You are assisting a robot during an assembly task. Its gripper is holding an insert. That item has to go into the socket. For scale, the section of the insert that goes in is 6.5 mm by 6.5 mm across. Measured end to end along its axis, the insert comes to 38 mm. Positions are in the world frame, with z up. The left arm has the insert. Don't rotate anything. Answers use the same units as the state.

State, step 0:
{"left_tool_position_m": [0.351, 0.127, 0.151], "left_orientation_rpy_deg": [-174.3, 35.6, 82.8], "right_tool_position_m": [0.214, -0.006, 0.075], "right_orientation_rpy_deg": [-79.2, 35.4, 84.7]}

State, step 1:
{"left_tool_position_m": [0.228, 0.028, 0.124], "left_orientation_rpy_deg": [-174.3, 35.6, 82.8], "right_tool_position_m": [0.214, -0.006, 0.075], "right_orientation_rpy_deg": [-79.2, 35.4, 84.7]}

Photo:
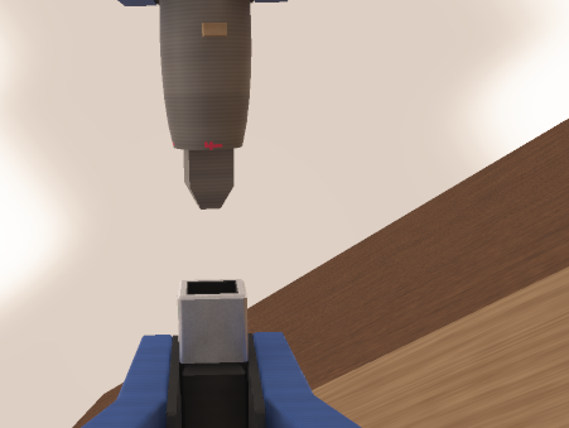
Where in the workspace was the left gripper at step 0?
[0.351, 0.127, 0.151]
